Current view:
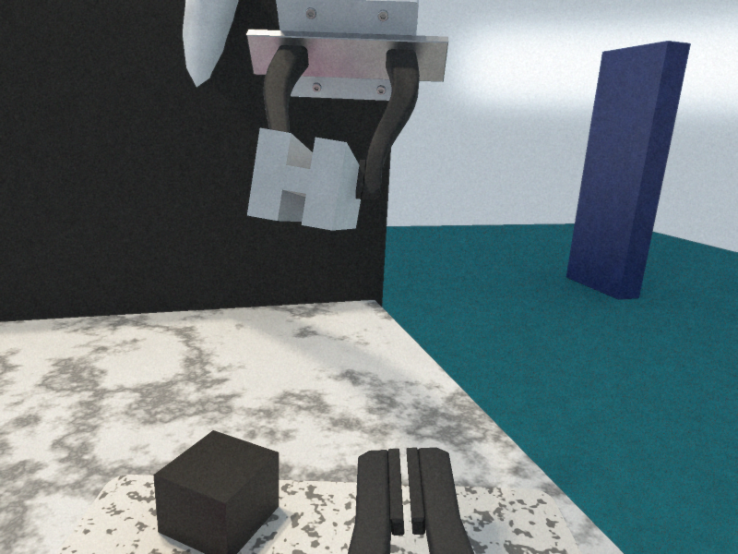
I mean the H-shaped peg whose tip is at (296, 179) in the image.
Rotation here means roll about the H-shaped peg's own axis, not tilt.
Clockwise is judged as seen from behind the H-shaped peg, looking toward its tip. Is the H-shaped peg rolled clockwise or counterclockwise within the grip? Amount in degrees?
7 degrees counterclockwise
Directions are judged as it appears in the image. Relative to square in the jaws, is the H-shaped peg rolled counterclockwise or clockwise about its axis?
Clockwise
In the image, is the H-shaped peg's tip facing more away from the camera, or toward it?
Toward
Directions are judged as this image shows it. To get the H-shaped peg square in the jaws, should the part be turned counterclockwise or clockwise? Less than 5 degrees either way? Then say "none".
Counterclockwise
